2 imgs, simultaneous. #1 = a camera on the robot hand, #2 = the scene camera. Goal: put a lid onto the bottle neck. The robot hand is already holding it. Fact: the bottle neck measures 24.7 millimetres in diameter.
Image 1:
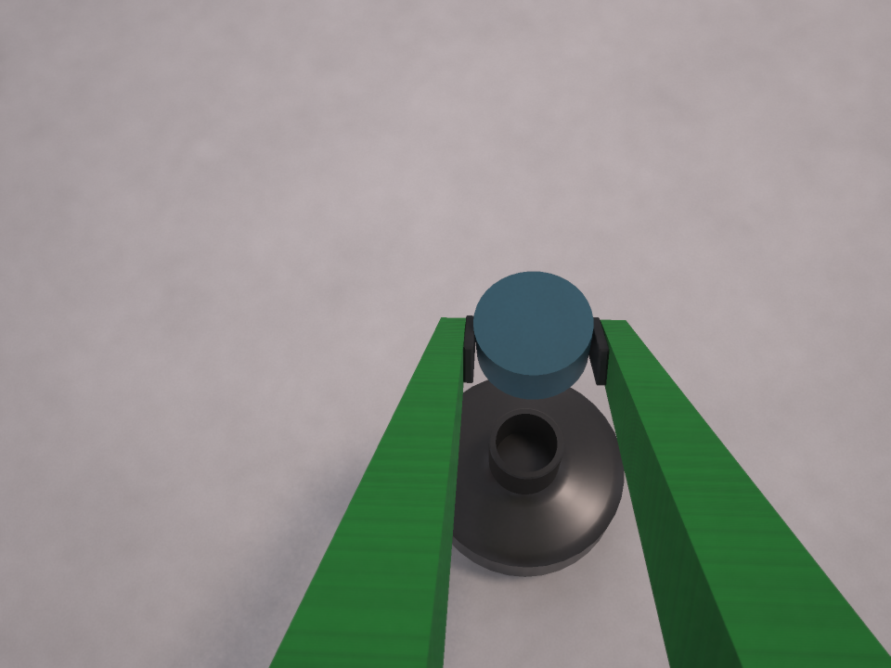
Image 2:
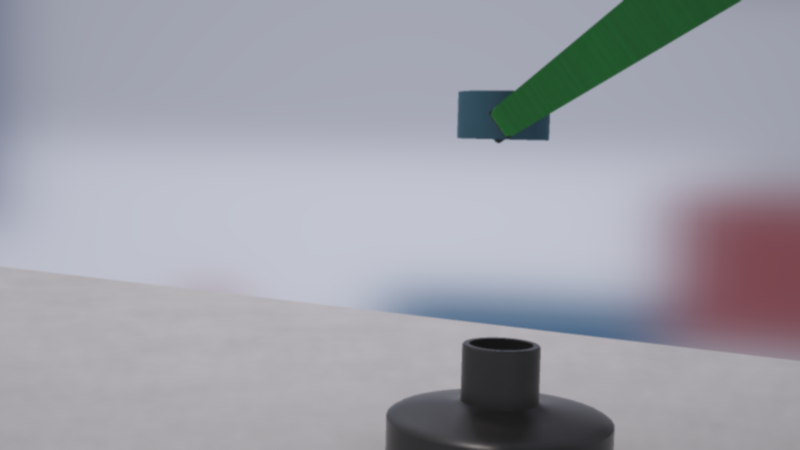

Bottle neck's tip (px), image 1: (526,442)
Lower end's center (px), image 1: (532,348)
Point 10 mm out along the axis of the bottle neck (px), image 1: (528,431)
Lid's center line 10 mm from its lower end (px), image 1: (532,329)
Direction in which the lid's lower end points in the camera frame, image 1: [0.10, 0.48, 0.87]
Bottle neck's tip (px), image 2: (501,344)
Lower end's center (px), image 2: (502,139)
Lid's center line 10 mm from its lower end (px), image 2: (503,106)
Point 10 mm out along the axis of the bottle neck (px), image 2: (502,312)
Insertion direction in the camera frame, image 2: [-0.03, 1.00, 0.05]
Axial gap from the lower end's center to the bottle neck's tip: 64 mm
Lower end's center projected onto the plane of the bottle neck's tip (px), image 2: (496,344)
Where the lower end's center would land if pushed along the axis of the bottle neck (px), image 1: (521,437)

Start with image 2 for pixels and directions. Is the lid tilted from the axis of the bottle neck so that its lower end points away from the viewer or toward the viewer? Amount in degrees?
Away, 3°

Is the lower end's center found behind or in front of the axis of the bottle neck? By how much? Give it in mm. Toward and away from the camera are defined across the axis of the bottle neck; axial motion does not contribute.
In front, 2 mm

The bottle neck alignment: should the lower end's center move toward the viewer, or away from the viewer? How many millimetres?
Away, 2 mm
